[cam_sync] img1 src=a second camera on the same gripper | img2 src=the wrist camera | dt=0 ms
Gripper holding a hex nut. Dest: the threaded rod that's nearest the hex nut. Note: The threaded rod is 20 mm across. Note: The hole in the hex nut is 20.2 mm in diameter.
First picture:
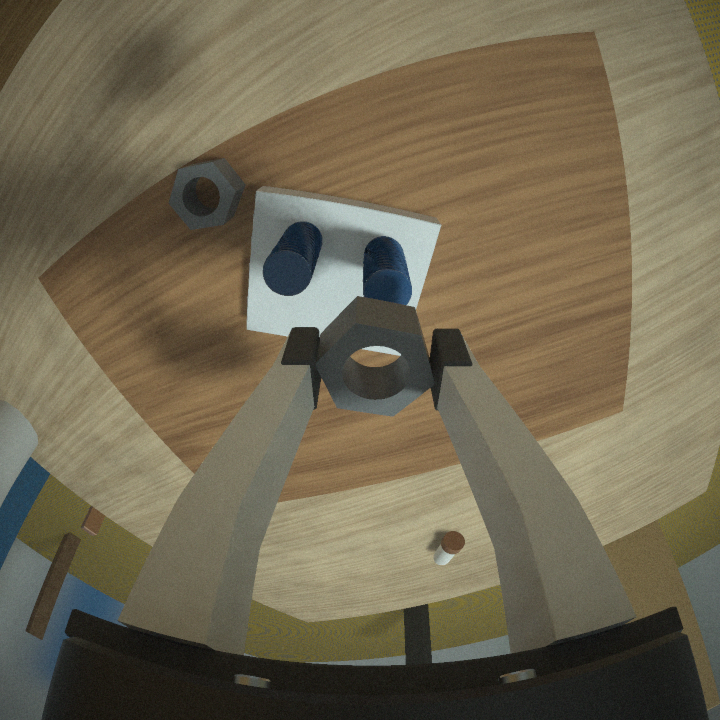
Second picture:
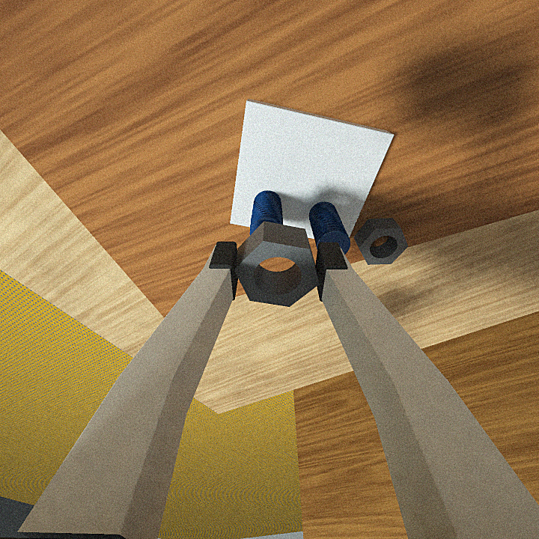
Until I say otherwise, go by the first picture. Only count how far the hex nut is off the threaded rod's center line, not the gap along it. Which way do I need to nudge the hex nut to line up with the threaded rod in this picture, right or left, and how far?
Right, 5.7 mm
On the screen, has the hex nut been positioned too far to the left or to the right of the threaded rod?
It has been positioned too far to the left.
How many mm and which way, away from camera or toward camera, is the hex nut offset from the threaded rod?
4.6 mm away from the camera.
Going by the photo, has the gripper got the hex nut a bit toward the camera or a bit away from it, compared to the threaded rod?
A bit away from the camera, 4.6 mm.
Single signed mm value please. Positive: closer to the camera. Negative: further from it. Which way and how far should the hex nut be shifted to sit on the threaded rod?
4.6
